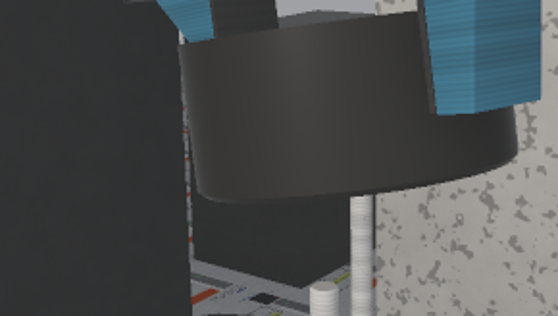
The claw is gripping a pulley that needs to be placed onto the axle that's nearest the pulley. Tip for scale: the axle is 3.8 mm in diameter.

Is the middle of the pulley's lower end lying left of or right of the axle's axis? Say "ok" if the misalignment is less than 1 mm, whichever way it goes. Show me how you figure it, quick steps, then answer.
Bottom at [356, 173], axle at [324, 286]
Gap along the axis ≈ 13.9 mm
Pushed straight on, it lands at [357, 272]
Its miss has a component of 33.6 px right
Scale that way ≈ 7.53 px/mm
Offset = 33.6 / 7.53 = 4.5 mm
Answer: Right

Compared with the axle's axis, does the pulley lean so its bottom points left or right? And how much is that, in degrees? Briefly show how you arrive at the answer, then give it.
Bottom at [356, 173]
10 mm back along its center line: [347, 98]
If it were straight, that would be at [356, 99]
The difference has a component of 8.8 px left
At about 7.67 px/mm, that's 8.8 / 7.67 = 1.1 mm
Its top leans asin(1.1 / 10) = 6° that way, so its bottom points right
Answer: 6 degrees right

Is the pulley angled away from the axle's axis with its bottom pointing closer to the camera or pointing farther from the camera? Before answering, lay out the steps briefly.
If it were straight, the pulley would be seen about 74° from end-on
It's seen about 83° from end-on
Its top leans 83 - 74 = 9° farther from the camera, so its bottom points closer to the camera
Answer: Closer

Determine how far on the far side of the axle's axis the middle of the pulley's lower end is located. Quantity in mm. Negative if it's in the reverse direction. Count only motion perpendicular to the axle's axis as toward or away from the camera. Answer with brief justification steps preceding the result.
Bottom at [356, 173], axle at [324, 286]
Gap along the axis ≈ 13.9 mm
Pushed straight on, it lands at [357, 272]
Its miss has a component of 13.0 px farther from the camera
Scale that way ≈ 2.87 px/mm
Offset = 13.0 / 2.87 = 4.5 mm
Answer: 4.5

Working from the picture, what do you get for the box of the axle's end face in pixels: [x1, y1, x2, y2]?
[309, 280, 338, 291]

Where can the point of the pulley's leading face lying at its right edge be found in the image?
[516, 154]

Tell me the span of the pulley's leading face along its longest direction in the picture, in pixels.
321

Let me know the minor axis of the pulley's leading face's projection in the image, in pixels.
41

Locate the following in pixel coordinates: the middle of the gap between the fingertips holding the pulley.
[349, 113]

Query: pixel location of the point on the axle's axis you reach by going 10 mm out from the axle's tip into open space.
[323, 213]

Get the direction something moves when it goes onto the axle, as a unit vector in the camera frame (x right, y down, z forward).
[0.02, 0.97, 0.22]

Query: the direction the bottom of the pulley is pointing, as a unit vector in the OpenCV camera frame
[0.13, 0.99, 0.06]

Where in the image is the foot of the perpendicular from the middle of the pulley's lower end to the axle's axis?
[322, 184]

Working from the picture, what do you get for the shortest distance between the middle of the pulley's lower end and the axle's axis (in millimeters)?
6.4
